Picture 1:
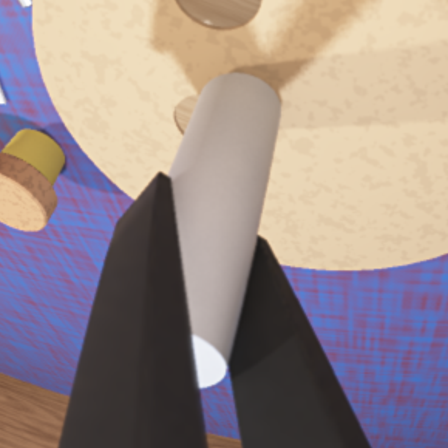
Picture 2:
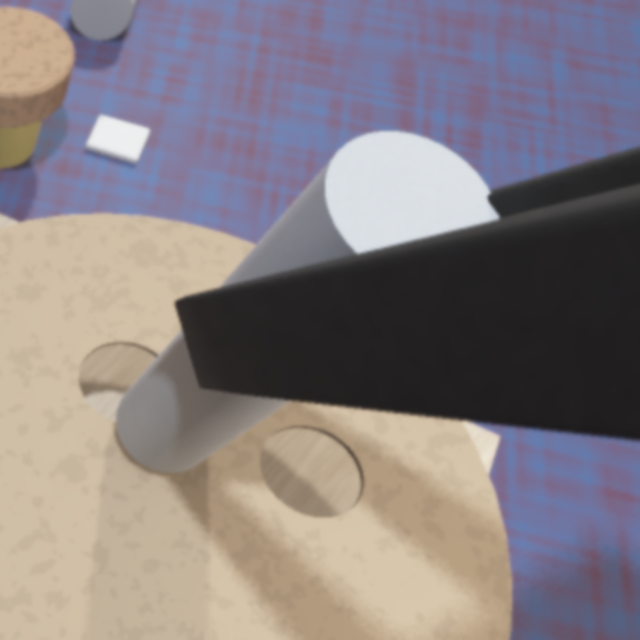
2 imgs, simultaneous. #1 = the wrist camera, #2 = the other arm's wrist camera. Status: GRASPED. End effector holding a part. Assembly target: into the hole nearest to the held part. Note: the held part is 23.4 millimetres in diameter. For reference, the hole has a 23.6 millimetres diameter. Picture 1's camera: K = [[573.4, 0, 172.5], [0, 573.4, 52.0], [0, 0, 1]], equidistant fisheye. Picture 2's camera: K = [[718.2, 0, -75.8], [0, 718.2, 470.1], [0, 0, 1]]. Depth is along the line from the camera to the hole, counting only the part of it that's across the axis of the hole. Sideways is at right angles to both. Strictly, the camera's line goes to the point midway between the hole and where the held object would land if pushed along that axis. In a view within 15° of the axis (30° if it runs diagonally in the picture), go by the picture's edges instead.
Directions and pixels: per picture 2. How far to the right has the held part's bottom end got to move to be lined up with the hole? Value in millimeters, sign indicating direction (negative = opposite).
-12.7
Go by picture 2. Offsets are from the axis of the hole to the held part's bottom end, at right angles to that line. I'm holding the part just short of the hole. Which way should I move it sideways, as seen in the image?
Left.
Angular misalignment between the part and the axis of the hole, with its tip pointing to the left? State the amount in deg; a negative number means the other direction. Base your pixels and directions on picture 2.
8
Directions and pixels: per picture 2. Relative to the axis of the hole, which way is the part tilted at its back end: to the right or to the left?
right
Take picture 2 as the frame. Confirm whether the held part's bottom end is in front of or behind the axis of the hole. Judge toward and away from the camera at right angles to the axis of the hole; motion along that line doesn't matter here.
in front
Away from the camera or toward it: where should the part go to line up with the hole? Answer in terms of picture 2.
Away from it
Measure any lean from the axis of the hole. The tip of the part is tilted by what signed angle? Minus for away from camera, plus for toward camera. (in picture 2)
-3°
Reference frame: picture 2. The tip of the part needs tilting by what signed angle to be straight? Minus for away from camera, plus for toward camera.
+3°
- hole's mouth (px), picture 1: (211, 124)
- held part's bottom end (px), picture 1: (239, 108)
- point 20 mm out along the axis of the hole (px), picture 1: (191, 173)
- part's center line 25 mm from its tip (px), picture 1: (222, 167)
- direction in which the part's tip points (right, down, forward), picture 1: [0.26, -0.49, 0.83]
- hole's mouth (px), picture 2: (126, 381)
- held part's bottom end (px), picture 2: (164, 424)
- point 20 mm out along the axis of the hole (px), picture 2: (149, 333)
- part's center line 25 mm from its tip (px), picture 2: (215, 380)
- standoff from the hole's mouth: 4.0 mm
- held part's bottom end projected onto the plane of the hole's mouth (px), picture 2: (159, 432)
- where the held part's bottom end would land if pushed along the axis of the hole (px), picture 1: (242, 99)
